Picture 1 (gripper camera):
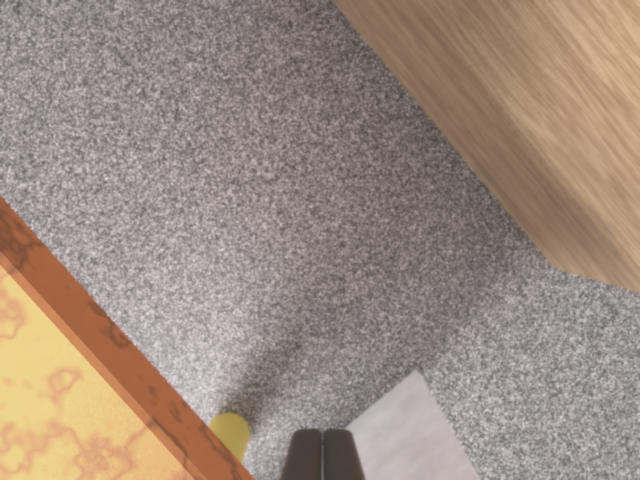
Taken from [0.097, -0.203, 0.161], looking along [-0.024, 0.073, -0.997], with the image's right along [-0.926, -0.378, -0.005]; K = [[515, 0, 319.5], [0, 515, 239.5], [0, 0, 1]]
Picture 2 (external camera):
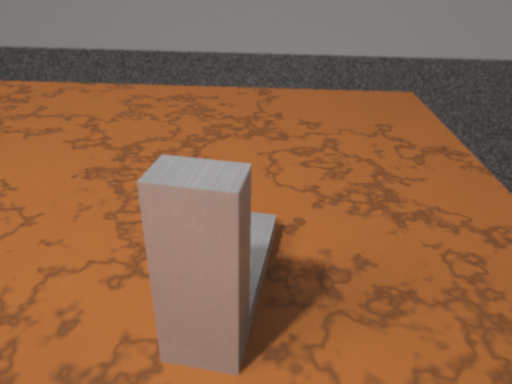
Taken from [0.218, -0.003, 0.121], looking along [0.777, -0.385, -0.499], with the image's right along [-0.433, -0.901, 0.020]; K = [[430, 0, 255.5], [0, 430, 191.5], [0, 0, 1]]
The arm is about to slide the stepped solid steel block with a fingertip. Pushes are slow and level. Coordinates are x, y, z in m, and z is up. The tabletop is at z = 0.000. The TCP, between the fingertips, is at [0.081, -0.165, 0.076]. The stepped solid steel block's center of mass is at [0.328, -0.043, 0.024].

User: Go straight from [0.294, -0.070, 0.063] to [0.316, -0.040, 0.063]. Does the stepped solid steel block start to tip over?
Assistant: Yes.
